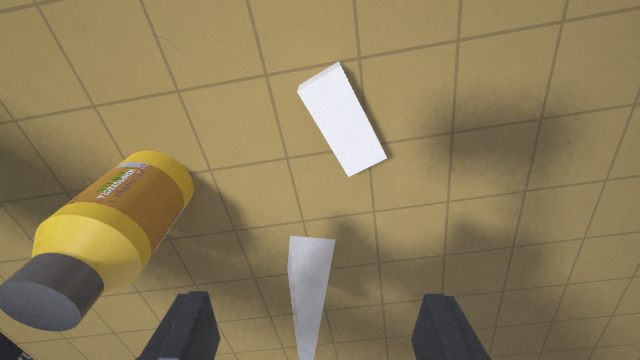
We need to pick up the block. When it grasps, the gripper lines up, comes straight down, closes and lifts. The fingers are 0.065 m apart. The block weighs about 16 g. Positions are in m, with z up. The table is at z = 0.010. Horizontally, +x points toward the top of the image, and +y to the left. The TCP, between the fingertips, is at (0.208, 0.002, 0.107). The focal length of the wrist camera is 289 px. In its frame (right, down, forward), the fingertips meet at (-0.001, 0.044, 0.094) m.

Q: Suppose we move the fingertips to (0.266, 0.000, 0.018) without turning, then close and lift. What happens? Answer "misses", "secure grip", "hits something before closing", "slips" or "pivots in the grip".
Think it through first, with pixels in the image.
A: Open fingertips: (255, 75) and (388, 77)
Their height above the table: 0.008 m
Way in: clear.
The fingers overlap it by 0.006 m from their tips.
Width at the pads: 0.030 m
Once gripped, the pads press on it about 10° from head-on.
Weight: about 16 g
Center of mass: (343, 122), 0.022 m horizontally from the middle of where it's gripped
The pads can hold that.
Answer: secure grip
